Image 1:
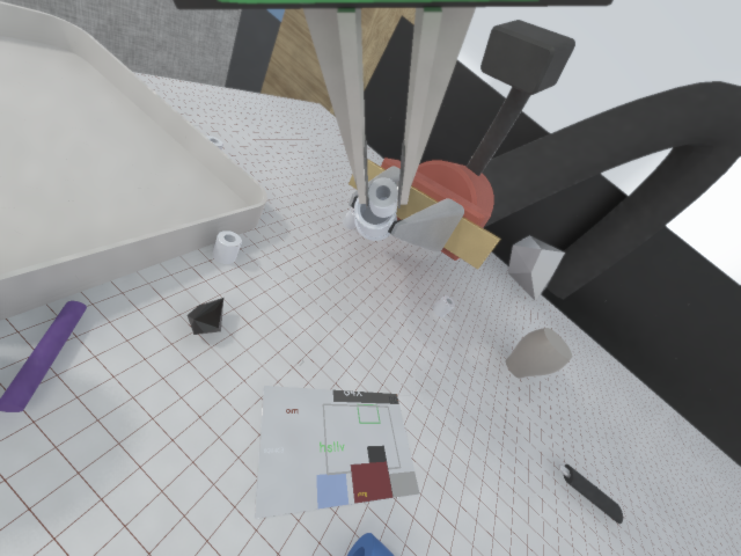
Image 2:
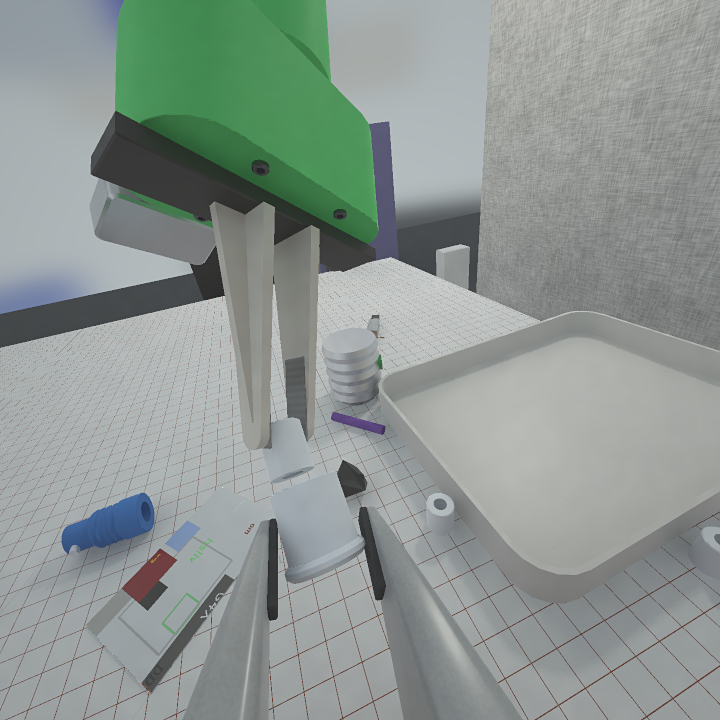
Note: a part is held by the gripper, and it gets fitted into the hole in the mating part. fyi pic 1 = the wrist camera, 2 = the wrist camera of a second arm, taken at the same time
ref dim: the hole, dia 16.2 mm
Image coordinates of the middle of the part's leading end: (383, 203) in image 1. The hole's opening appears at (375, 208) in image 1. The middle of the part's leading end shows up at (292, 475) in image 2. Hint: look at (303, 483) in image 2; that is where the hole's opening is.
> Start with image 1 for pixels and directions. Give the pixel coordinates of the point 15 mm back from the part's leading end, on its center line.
(383, 193)
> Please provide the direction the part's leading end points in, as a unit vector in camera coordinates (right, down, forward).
[0.06, 0.05, 1.00]
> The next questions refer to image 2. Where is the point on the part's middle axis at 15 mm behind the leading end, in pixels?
(280, 430)
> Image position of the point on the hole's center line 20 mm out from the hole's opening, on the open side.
(285, 425)
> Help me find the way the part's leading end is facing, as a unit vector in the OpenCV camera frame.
[0.35, 0.85, -0.39]
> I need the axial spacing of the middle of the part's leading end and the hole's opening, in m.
0.003 m
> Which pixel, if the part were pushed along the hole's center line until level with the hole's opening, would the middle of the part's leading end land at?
(295, 485)
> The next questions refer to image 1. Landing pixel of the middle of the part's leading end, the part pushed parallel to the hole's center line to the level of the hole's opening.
(383, 205)
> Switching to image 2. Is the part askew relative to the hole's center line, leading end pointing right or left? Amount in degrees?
Left, 1 degree
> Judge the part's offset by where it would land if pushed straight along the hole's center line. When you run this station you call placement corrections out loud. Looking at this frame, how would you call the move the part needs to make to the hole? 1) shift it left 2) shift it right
2
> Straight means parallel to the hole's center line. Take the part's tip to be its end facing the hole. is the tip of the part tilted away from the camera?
no
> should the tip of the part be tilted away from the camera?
yes
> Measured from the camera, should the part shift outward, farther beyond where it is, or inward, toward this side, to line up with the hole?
Outward
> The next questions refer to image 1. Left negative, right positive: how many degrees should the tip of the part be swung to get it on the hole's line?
-2°
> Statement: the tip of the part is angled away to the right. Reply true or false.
true
